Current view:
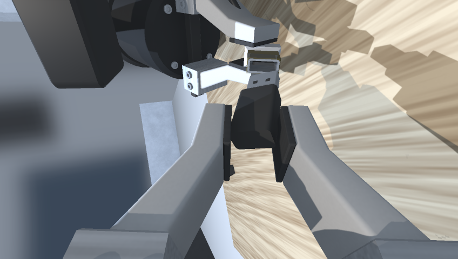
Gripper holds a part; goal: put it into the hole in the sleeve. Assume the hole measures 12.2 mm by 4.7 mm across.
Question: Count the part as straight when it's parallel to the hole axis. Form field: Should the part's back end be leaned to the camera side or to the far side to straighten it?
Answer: The back end should be leaned 13° to the camera side.
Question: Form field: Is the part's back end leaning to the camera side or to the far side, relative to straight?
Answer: The back end leans 13° to the far side.
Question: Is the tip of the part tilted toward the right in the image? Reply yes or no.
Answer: yes
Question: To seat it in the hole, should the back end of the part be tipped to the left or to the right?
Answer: right
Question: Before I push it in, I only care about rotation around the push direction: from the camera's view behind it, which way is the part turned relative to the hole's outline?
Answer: Counterclockwise
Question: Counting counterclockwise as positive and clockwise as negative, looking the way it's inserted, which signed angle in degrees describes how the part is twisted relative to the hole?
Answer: 22°
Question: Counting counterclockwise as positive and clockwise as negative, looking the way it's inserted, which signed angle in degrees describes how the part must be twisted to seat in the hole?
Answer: -22°
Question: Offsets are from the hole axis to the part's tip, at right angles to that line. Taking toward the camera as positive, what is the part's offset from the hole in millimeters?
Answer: -2 mm
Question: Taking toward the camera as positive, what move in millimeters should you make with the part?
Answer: 2 mm
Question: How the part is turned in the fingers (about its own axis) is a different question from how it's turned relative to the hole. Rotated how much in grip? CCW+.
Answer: +23°
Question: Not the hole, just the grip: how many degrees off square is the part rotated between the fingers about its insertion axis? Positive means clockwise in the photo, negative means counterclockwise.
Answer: -23°
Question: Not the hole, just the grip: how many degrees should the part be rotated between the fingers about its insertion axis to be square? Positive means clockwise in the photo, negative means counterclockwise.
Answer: 23°
